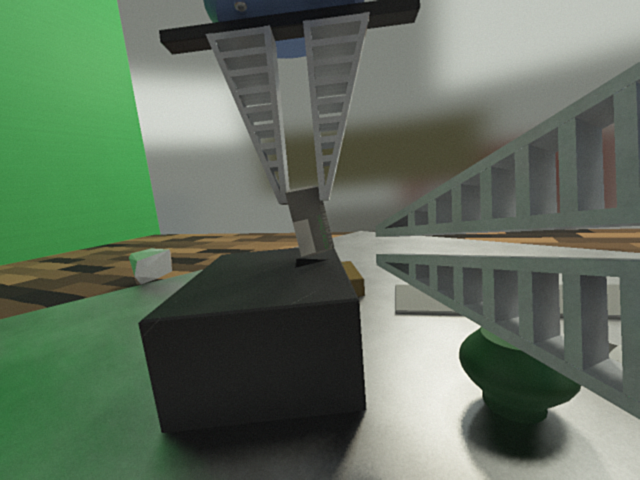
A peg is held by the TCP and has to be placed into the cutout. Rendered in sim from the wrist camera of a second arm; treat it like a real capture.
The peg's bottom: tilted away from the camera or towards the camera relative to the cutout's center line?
Towards
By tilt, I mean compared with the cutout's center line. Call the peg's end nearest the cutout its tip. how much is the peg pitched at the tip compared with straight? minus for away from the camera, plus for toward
+8°
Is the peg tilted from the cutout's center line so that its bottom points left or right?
Right
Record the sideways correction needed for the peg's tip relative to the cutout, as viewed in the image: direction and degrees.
Left, 9°
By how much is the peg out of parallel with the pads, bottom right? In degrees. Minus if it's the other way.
9
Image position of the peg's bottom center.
[314, 253]
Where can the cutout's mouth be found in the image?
[306, 261]
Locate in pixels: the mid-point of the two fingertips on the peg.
[304, 202]
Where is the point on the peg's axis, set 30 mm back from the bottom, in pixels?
[298, 189]
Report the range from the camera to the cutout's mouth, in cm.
13.6 cm
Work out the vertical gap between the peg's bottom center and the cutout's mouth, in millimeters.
3.2 mm
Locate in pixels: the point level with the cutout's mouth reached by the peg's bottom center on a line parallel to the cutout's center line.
[314, 260]
